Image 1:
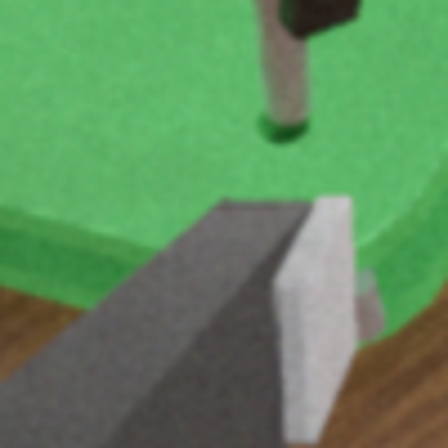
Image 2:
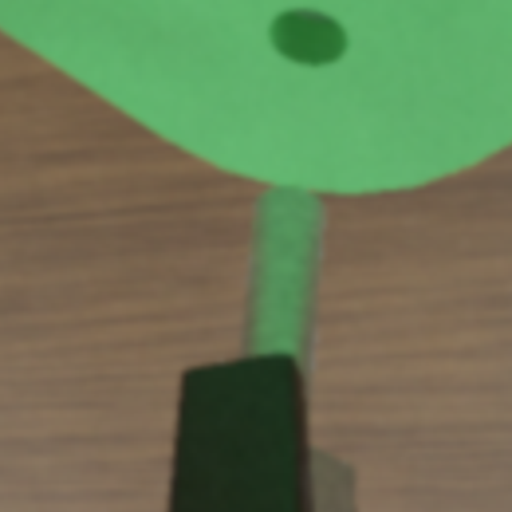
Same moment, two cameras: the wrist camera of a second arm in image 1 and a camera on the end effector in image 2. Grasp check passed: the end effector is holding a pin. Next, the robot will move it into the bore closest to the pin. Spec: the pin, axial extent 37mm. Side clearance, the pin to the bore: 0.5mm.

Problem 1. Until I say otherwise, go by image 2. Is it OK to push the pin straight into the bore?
Not yet. Swing the pin's back end 6° to the left and 3° further from the camera, pivoting on its tip. Move the pin 2 mm to the left and 7 mm nearer to the camera. Then slide it straight in.
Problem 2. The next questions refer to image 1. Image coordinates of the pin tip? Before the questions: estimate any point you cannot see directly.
(289, 107)
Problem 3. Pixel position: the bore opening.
(284, 122)
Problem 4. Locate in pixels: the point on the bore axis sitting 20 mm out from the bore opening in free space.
(253, 16)
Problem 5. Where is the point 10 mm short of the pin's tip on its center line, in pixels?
(283, 48)
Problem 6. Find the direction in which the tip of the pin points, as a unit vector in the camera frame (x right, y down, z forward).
[-0.08, 0.65, 0.76]
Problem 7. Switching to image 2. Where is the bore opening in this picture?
(308, 37)
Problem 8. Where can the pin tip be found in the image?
(290, 203)
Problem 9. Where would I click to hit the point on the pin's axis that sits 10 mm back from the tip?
(281, 304)
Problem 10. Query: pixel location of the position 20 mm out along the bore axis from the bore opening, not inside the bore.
(261, 229)
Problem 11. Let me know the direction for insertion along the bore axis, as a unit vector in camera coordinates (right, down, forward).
[0.22, -0.83, 0.50]
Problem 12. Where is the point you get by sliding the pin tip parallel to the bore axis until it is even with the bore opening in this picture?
(314, 98)
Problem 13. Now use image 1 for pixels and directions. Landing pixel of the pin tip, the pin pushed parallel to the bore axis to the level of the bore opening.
(306, 166)
